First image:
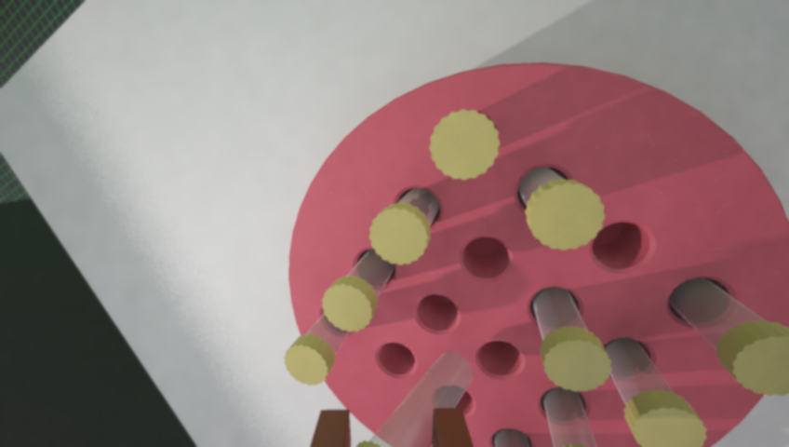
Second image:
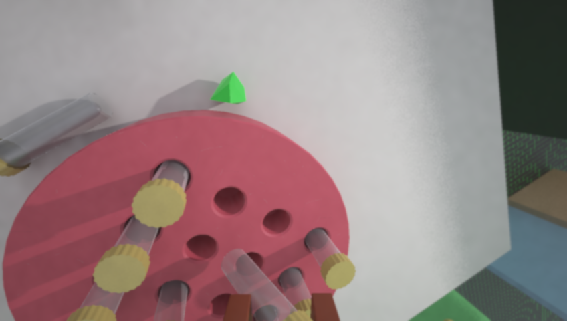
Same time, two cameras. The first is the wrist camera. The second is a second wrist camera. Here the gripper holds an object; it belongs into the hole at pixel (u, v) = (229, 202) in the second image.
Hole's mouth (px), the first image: [453, 402]
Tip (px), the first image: [457, 366]
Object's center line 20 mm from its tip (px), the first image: [433, 398]
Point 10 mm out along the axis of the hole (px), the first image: [451, 420]
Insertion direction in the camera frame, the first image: [0.25, -0.29, 0.92]
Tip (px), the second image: [232, 260]
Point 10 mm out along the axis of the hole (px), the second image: [230, 210]
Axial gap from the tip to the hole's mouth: 11.5 mm
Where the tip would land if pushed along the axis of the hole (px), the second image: [231, 247]
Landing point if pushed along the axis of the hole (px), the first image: [459, 348]
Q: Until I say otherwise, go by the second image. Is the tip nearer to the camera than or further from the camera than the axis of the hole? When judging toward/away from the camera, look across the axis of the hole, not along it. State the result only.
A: Further
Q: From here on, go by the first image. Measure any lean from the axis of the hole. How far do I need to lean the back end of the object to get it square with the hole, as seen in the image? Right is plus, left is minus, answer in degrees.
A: 21°
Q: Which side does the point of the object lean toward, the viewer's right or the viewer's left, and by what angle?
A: The viewer's right, 21°
